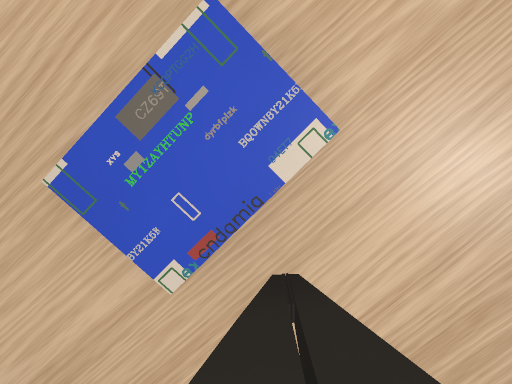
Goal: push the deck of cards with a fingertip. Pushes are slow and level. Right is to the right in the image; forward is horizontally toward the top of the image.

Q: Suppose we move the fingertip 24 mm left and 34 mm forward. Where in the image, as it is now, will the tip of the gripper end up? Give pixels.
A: (220, 194)

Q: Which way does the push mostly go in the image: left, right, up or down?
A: up

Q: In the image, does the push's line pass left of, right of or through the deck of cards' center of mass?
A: Through it

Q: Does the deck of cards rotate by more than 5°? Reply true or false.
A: false

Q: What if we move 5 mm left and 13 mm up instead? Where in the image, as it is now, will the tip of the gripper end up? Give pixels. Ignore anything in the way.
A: (272, 297)
